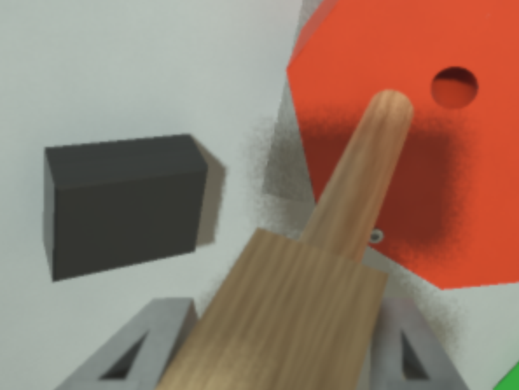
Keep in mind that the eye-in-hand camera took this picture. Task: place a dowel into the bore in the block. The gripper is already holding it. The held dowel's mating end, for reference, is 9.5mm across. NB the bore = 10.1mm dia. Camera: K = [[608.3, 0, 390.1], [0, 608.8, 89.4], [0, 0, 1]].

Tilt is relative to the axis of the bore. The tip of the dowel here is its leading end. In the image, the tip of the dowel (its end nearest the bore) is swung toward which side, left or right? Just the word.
right

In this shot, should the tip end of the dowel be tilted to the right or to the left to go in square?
It should be tilted to the left.

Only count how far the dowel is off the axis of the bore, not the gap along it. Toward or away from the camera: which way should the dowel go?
Toward the camera

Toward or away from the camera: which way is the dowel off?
Away from the camera

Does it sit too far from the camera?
Yes.

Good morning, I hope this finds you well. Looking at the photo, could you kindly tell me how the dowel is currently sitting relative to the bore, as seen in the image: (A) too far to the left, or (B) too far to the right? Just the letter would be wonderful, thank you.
A
